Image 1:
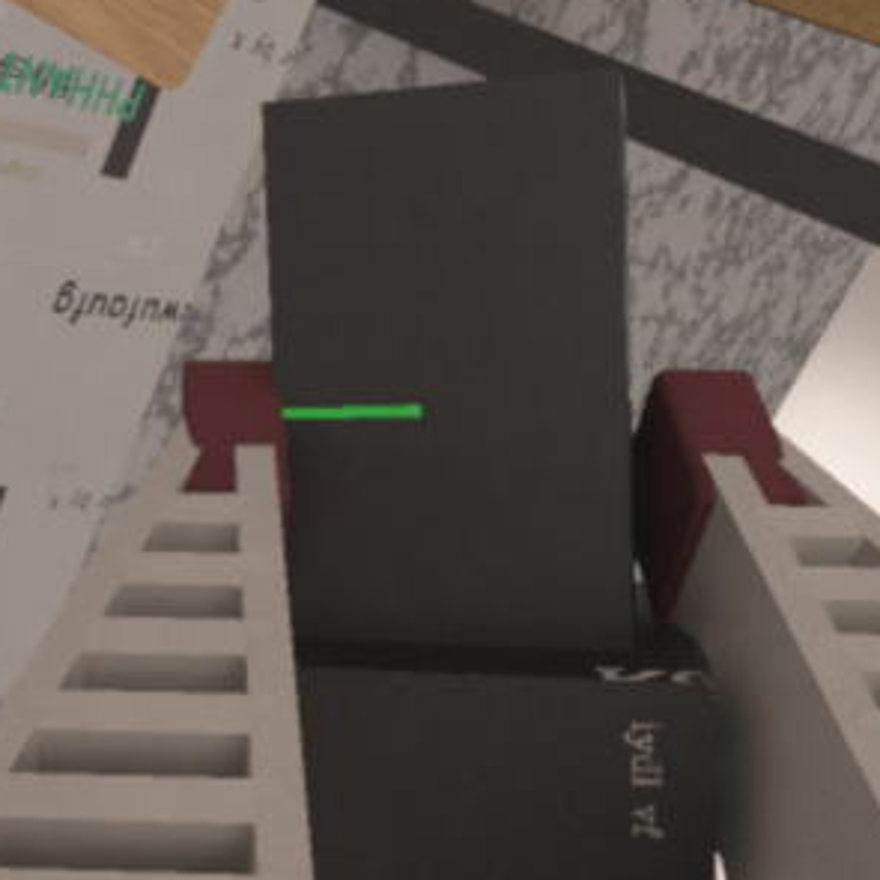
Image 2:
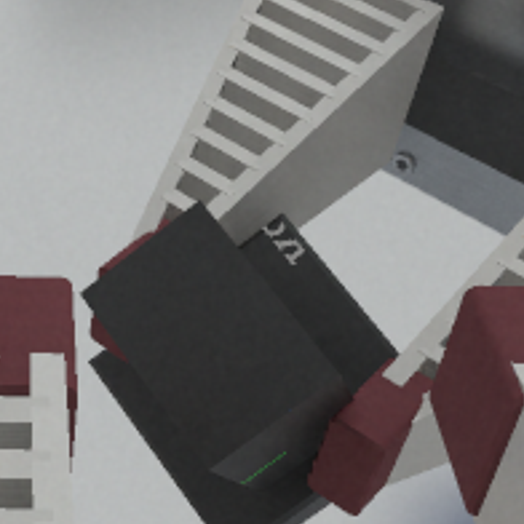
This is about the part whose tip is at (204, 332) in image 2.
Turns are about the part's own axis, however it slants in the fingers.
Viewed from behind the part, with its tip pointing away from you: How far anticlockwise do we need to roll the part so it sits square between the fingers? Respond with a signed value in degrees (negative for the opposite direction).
-19
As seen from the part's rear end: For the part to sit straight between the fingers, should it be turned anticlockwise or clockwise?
Clockwise
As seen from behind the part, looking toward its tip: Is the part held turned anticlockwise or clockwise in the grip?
Anticlockwise
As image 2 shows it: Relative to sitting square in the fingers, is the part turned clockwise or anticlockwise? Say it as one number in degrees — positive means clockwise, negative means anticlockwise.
+19
